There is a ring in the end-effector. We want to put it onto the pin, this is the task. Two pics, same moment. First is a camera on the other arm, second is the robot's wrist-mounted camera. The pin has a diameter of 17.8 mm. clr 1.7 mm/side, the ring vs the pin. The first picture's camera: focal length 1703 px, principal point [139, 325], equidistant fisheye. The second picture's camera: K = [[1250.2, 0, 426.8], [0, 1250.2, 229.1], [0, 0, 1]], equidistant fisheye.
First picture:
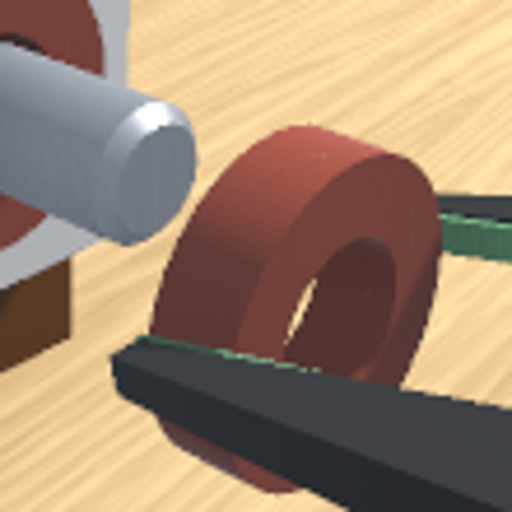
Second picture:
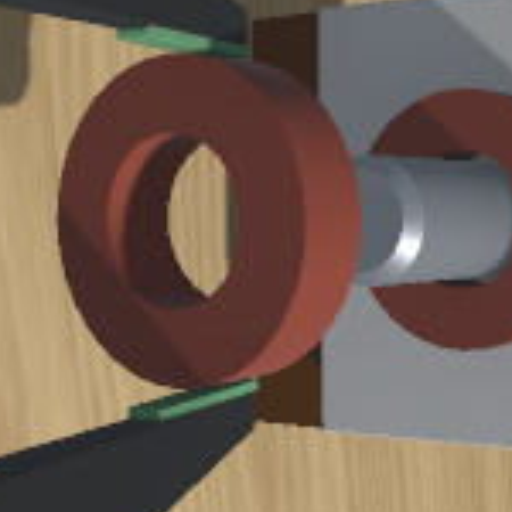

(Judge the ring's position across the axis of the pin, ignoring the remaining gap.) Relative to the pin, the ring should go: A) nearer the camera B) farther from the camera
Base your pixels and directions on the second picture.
A
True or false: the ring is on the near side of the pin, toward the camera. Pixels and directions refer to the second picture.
False
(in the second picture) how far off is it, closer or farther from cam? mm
farther, 8.5 mm
